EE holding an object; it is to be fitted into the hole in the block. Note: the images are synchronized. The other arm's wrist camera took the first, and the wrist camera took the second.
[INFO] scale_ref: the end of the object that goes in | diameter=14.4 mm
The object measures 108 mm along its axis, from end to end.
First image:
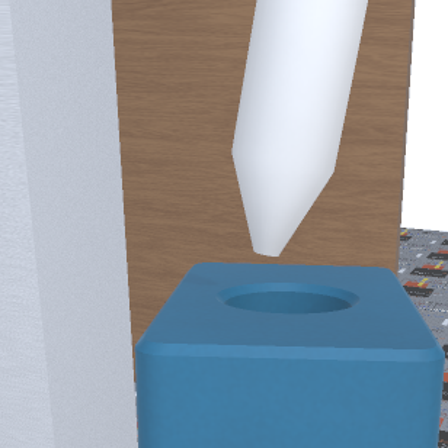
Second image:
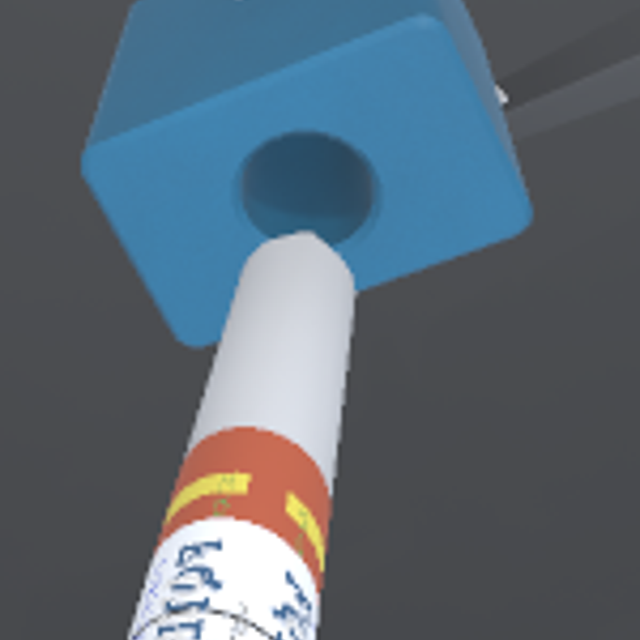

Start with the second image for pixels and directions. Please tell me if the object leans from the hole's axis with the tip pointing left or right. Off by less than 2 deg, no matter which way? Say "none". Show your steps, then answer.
Tip at [307, 244]
50 mm back along its center line: [258, 473]
If it were straight, that would be at [306, 537]
The difference has a component of 48.1 px left
At about 10.33 px/mm, that's 48.1 / 10.33 = 4.7 mm
Its back end leans asin(4.7 / 50) = 5° that way, so its tip points right
Answer: right
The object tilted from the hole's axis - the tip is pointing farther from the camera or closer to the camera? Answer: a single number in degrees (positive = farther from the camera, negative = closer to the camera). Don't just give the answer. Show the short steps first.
If it were straight, the object would be seen about 33° from end-on
It's seen about 26° from end-on
Its back end leans 33 - 26 = 7° closer to the camera, so its tip points farther from the camera
Answer: 7
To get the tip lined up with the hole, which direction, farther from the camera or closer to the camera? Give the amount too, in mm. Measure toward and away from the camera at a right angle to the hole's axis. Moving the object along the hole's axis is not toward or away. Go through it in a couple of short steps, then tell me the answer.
The second image: tip at [307, 244], hole at [306, 196]
The first image: tip at [266, 253], hole at [288, 296]
Let g be the gap along the axis, d the offset away from the second image's camera, and s the offset to the right in the second image
s ≈ 0.1 mm
In the second image it looks 6.2 mm out along the axis: 0.52 g + 0.85 d = 6.2
In the first image it looks 6.1 mm out along the axis: 0.98 g + 0.09 d - 0.19 s = 6.1
Solving: g = 5.9 mm, d = 3.7 mm
Answer: closer, 3.7 mm
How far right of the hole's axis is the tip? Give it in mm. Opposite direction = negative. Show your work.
Tip at [307, 244], hole at [306, 196]
Gap along the axis ≈ 5.9 mm
Pushed straight in, it lands at [307, 219]
Its miss has a component of 0.4 px right
Scale that way ≈ 7.28 px/mm
Offset = 0.4 / 7.28 = 0.1 mm
Answer: 0.1
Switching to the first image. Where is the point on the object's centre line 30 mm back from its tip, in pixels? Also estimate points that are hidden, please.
[306, 32]
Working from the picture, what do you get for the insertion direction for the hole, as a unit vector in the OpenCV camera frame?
[-0.03, 0.96, 0.29]
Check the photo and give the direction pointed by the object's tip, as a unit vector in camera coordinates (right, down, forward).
[-0.19, 0.95, 0.26]
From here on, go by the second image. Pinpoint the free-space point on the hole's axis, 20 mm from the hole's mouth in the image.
[306, 284]
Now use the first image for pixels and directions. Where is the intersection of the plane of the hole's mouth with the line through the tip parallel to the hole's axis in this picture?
[265, 294]
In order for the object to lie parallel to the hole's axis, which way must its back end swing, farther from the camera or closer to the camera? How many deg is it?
closer, 1 deg
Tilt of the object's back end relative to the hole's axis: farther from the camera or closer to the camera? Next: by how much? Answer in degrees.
farther, 1 deg
